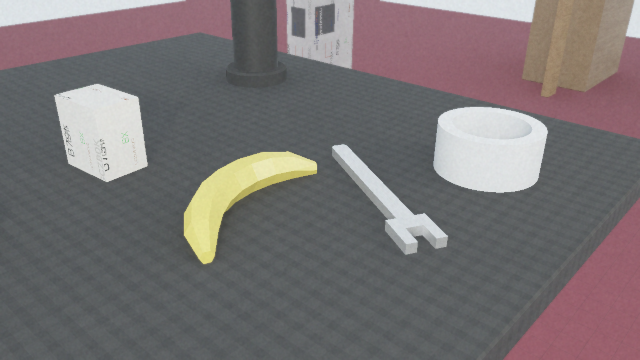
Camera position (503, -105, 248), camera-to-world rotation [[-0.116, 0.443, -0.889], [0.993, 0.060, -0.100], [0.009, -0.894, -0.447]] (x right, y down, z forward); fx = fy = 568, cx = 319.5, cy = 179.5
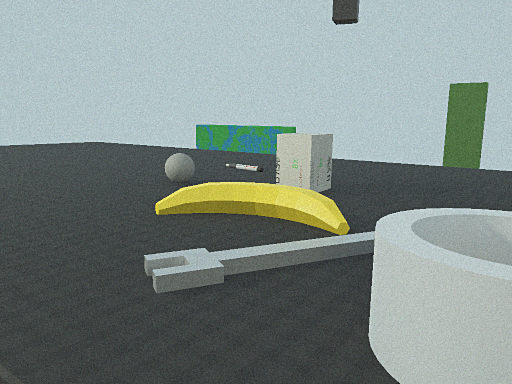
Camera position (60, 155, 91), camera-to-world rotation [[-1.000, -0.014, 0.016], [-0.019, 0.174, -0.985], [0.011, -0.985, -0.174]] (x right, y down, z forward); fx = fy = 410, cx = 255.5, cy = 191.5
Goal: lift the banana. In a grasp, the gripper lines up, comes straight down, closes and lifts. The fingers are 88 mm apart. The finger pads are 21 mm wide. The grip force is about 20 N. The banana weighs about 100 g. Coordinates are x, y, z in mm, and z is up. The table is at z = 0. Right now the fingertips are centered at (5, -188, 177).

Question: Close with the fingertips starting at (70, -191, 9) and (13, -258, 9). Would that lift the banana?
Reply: Yes.
